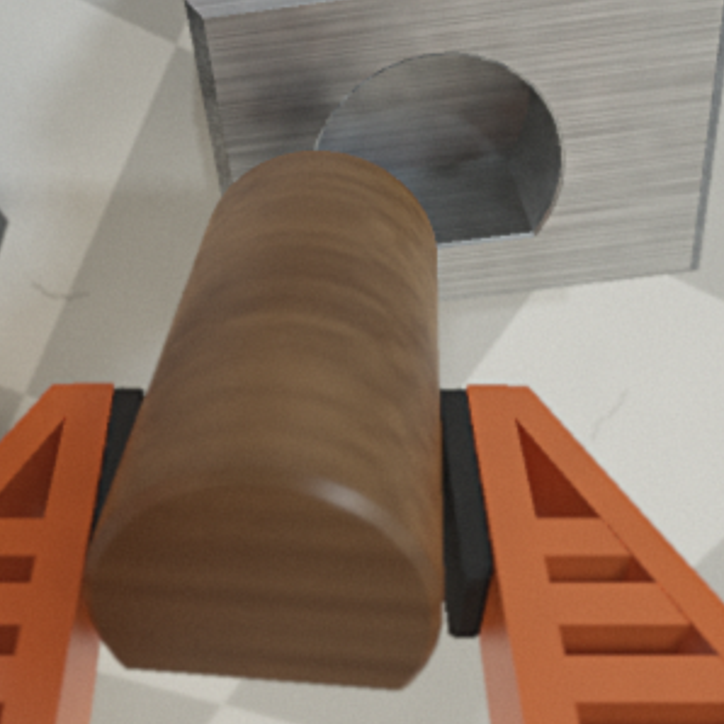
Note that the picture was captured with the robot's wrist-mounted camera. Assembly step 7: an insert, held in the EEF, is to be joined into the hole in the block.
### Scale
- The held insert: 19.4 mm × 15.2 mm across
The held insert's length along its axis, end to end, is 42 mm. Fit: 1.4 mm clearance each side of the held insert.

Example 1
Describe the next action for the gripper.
Tilt the insert's tail end 6 degrees right and 6 degrees to the far side, pivoting on its leading end. Roll it 8 degrees counterclockwise, as seen from its tail end. Move the insert 11.0 mm right. Then guide it straight in.
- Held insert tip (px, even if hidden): [320, 259]
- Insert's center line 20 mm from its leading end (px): [297, 393]
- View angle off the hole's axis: 29 degrees
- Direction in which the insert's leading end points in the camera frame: [0.09, -0.59, 0.80]
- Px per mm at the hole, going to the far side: 10.1
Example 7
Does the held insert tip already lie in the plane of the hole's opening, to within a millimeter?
No
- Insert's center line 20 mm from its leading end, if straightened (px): [333, 413]
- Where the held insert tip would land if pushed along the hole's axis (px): [315, 200]
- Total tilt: 9 degrees
